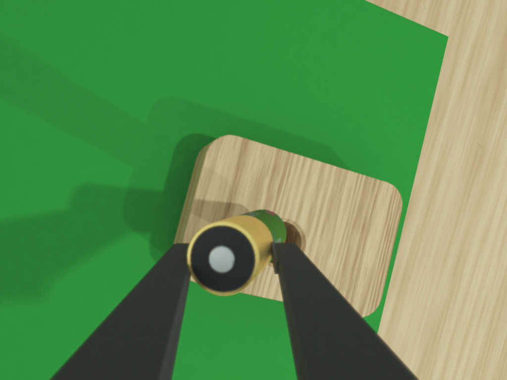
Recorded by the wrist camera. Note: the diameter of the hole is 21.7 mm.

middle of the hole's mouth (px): (282, 243)
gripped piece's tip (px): (262, 233)
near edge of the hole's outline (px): (262, 236)
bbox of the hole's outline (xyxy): [261, 221, 302, 265]
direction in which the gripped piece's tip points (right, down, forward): [0.18, -0.01, 0.98]
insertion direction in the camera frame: [-0.26, 0.01, 0.96]
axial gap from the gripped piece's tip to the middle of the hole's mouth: 20 mm
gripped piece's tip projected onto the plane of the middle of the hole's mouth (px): (250, 229)
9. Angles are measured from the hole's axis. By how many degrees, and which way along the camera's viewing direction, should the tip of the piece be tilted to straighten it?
24.5° toward the camera
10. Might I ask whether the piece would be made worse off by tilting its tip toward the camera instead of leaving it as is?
No
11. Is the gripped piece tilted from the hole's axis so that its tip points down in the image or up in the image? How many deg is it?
up, 8.7°
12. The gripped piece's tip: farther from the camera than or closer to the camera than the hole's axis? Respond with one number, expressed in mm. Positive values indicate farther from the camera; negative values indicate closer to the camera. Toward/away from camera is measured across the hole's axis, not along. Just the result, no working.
-17
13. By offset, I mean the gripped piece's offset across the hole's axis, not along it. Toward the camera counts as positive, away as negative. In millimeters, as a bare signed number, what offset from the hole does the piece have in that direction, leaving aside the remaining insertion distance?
17
